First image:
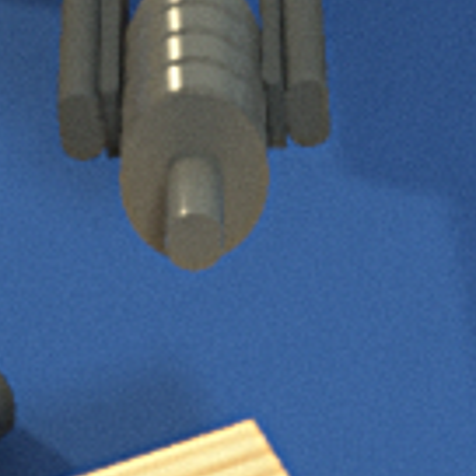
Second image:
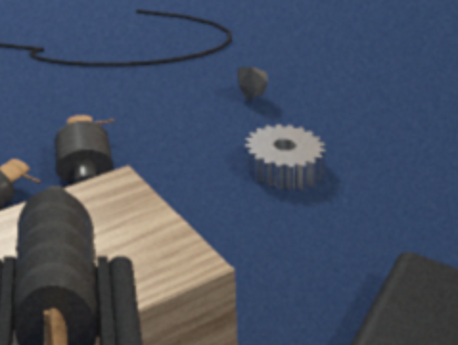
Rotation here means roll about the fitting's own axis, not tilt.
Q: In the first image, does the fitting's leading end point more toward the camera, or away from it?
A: Toward
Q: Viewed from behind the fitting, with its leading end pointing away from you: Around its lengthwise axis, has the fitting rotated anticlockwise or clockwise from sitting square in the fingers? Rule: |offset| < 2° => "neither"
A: Anticlockwise
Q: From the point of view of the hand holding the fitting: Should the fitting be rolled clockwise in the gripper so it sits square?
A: Yes
